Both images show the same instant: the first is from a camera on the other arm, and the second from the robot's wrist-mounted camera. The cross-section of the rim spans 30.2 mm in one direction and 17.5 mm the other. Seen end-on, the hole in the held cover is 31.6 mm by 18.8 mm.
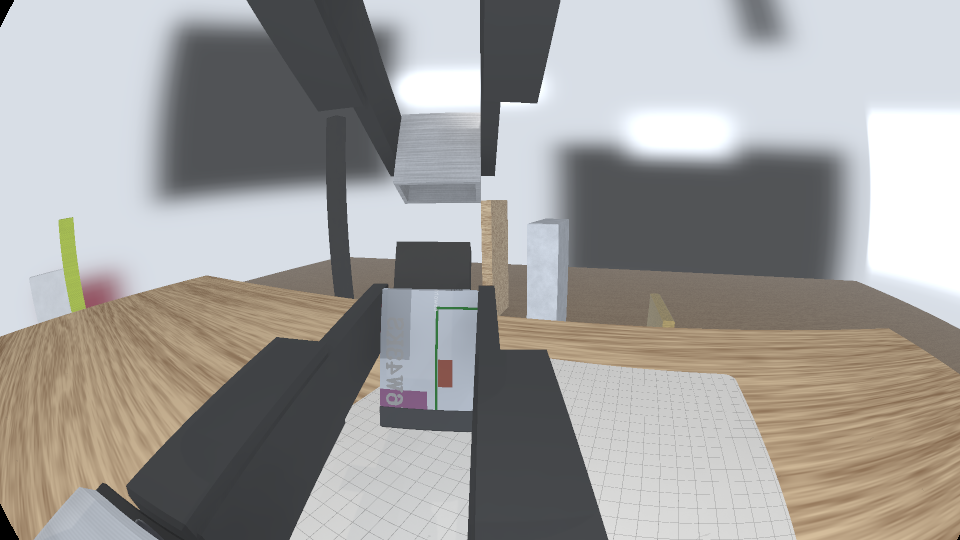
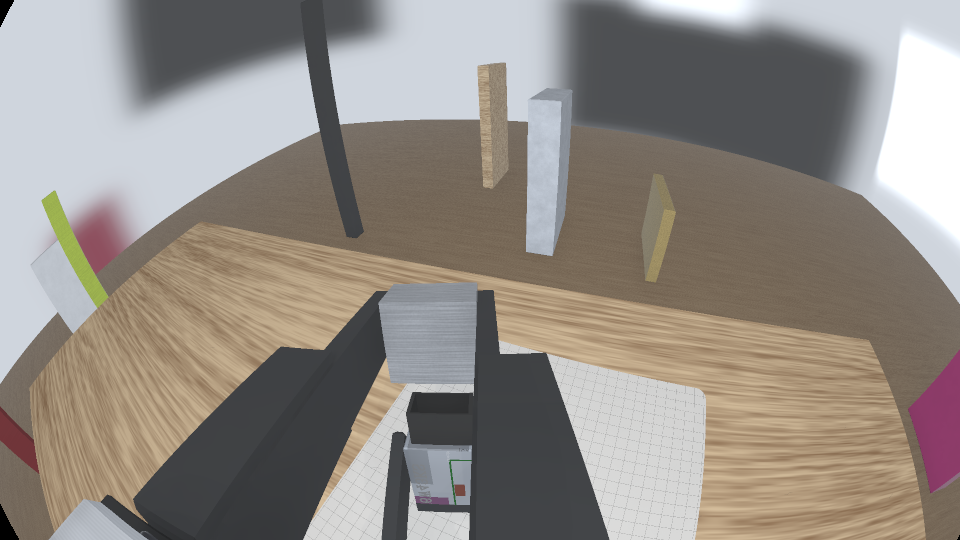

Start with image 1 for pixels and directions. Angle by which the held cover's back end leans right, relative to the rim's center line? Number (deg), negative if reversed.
-0.4

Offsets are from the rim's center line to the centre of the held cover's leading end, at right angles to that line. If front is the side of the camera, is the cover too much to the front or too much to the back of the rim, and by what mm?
Too much to the front, 6 mm.

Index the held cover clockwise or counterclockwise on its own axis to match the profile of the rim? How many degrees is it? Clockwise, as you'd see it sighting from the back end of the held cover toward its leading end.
0.0°

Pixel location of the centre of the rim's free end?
(435, 247)

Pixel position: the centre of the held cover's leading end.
(439, 193)

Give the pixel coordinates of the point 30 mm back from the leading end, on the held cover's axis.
(442, 135)

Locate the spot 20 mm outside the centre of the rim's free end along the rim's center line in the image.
(437, 203)

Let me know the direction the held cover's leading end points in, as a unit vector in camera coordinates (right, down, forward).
[0.00, 0.98, -0.20]

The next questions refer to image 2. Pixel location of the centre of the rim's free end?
(440, 403)

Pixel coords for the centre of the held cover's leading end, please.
(437, 369)

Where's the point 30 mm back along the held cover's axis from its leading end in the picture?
(431, 303)

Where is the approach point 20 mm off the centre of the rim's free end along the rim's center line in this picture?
(436, 367)

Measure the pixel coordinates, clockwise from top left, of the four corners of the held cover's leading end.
(402, 356), (479, 355), (479, 384), (390, 383)

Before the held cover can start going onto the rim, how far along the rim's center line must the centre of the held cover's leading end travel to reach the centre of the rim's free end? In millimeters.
23 mm

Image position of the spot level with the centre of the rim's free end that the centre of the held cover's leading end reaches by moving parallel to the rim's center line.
(441, 410)

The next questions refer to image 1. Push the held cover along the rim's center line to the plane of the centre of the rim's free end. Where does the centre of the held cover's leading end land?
(436, 243)
